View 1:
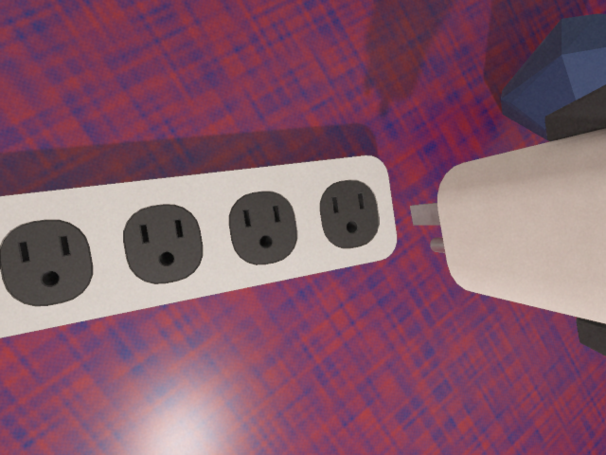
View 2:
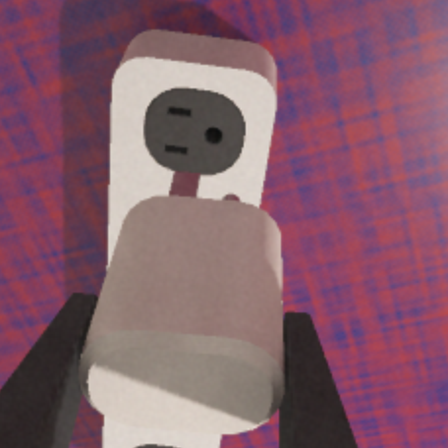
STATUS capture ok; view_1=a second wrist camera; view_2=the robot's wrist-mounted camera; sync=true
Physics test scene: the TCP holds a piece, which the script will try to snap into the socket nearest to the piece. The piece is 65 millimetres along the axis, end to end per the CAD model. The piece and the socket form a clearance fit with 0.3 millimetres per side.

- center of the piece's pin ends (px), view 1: (432, 226)
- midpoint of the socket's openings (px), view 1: (350, 214)
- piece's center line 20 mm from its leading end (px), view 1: (479, 226)
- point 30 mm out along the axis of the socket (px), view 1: (383, 211)
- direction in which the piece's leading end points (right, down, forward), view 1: [-0.28, 0.00, 0.96]
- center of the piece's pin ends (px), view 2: (207, 198)
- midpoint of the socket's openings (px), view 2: (194, 133)
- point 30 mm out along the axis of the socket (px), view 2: (184, 182)
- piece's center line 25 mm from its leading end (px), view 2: (198, 257)
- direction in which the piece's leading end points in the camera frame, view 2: [0.05, -0.57, 0.82]
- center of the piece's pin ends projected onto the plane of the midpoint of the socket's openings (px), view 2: (219, 115)
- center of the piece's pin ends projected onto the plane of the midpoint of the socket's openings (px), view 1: (365, 227)
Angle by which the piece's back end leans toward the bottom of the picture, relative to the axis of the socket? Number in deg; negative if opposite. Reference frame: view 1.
0.1
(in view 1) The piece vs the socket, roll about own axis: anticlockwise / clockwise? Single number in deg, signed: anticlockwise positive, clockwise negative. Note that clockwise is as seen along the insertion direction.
2.7
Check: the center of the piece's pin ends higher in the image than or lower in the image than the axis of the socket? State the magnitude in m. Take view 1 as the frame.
0.006 m lower
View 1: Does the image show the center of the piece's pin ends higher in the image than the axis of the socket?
no
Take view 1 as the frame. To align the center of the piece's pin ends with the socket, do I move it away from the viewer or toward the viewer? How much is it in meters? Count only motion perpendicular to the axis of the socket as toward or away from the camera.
0.007 m toward
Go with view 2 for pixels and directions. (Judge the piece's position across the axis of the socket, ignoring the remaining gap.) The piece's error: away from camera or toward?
Toward the camera.
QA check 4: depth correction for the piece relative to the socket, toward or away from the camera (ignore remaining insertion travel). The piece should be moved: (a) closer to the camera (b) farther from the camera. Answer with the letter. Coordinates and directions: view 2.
b
